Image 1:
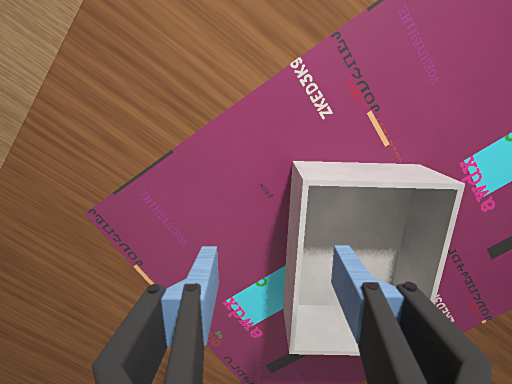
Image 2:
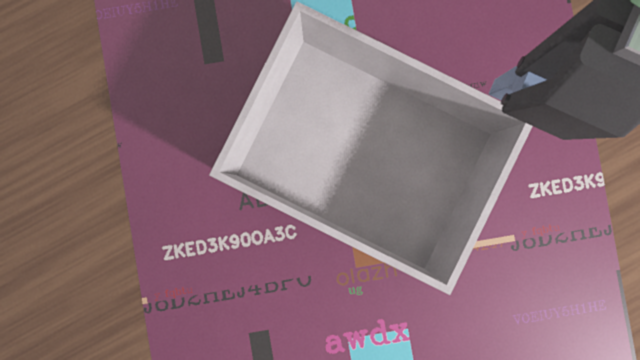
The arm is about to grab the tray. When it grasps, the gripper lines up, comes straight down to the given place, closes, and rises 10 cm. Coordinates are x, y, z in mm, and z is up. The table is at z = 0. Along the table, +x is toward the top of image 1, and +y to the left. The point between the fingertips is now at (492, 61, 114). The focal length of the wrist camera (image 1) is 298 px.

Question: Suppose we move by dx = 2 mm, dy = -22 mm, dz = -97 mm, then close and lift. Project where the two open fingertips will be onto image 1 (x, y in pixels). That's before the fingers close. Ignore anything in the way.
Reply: (257, 199) and (329, 199)

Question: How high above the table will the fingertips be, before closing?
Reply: 17 mm

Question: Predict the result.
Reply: It's held firmly, and lifts cleanly.

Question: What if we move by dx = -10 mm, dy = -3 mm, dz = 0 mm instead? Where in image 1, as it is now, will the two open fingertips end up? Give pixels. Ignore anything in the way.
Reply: (224, 280) and (336, 279)

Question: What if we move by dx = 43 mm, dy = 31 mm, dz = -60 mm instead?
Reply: (180, 161) and (270, 161)

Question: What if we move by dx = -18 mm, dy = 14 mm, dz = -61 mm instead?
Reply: (209, 242) and (291, 241)

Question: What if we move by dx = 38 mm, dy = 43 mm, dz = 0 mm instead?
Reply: (127, 197) and (251, 196)

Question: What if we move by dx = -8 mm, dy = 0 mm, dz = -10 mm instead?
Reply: (220, 267) and (326, 266)

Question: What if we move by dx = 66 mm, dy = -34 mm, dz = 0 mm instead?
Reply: (285, 142) and (417, 141)

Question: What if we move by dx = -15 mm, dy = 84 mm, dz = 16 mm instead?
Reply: (46, 309) and (169, 308)

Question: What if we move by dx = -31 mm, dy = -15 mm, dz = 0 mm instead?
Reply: (247, 312) and (355, 311)
